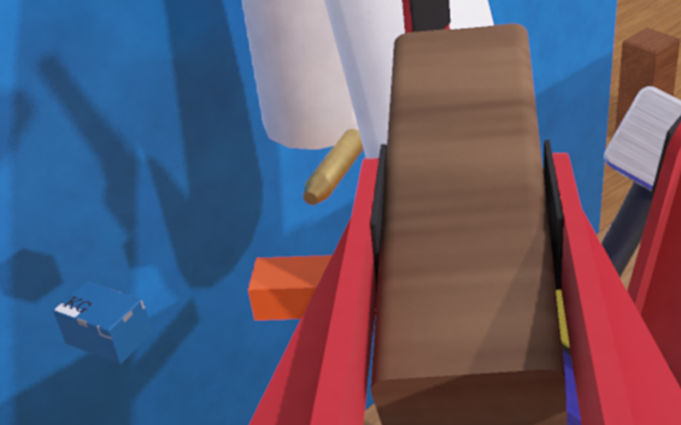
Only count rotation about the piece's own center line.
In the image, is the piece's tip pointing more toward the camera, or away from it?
away

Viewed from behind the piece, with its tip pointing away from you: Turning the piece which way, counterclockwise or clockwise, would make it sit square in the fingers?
clockwise
